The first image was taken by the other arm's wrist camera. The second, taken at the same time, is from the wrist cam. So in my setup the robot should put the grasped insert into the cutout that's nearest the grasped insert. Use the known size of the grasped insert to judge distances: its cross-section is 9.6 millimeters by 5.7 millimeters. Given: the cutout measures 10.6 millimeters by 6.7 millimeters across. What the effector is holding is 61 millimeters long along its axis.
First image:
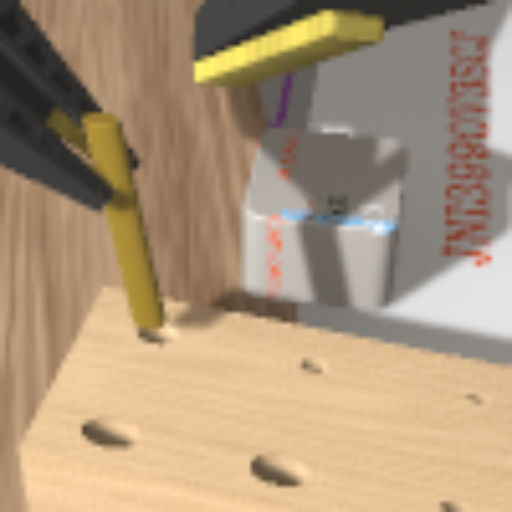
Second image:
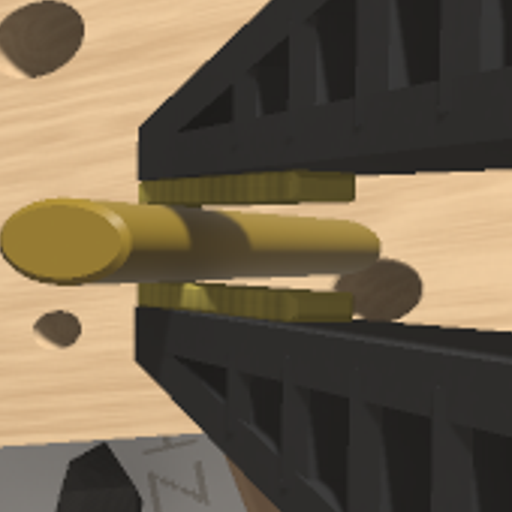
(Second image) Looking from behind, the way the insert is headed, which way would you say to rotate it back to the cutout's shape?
Counterclockwise.
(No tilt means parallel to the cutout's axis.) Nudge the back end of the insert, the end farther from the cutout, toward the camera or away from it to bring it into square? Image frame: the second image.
Away from it
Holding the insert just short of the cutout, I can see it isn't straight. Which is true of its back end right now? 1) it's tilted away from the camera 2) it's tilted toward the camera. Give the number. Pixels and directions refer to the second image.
2
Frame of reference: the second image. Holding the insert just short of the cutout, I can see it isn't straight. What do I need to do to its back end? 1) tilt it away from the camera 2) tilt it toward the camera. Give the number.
1
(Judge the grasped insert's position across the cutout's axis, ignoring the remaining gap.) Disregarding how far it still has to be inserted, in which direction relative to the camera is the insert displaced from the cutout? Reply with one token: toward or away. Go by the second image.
away
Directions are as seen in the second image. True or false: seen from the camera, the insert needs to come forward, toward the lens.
True
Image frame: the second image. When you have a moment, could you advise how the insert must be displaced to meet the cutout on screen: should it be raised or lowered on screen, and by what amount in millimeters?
Lowered, 4.5 mm
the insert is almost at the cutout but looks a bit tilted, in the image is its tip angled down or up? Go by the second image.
its tip is angled up.
